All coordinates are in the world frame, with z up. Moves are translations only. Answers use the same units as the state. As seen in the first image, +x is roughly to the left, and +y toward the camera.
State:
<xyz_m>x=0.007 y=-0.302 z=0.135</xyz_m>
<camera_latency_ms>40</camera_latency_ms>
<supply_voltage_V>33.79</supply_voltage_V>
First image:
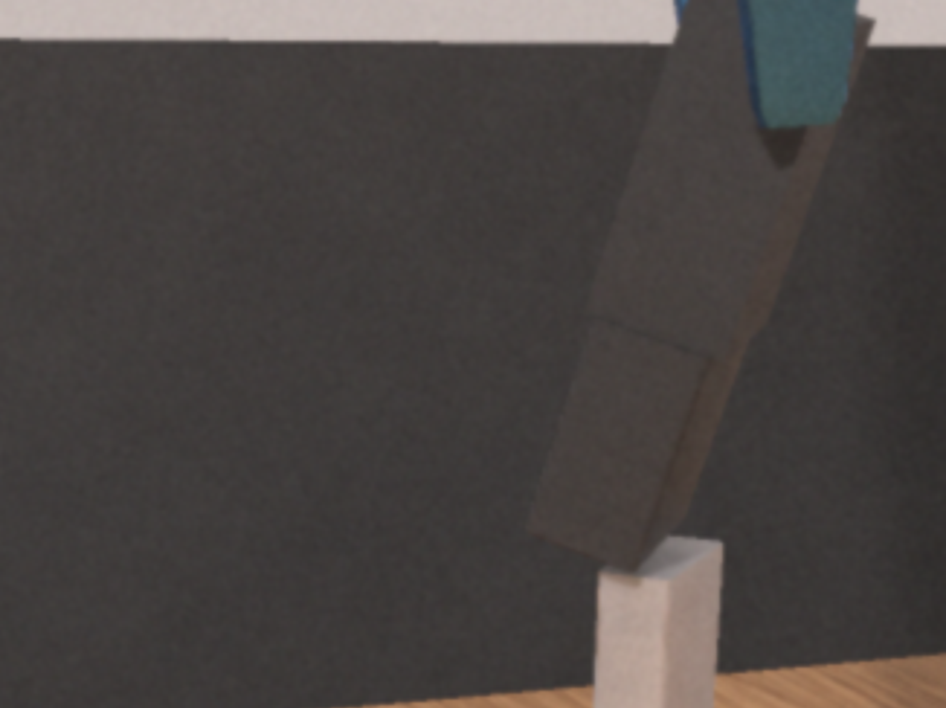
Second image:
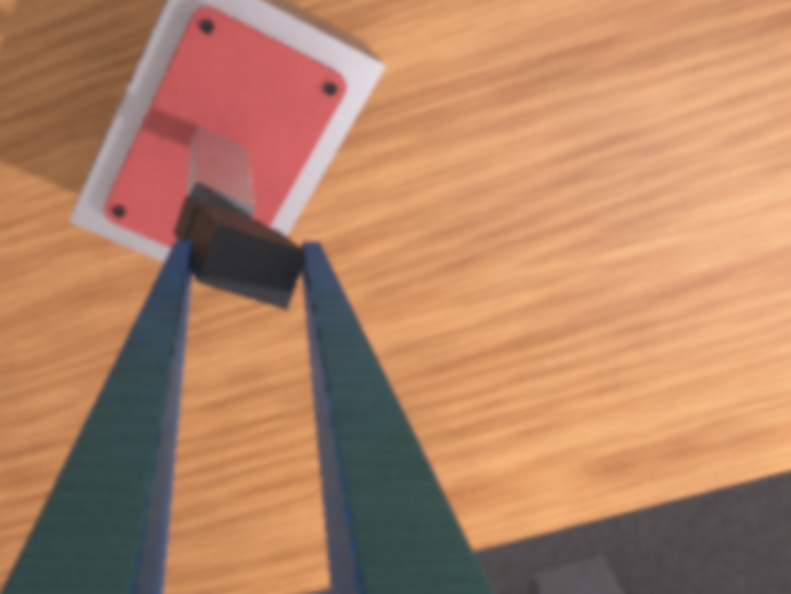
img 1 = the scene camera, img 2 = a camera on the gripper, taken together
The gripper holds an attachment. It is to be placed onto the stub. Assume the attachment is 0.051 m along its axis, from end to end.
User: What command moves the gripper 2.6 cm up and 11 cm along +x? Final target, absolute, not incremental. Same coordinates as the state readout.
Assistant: x=0.117 y=-0.302 z=0.161
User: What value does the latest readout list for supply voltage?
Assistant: 33.79 V
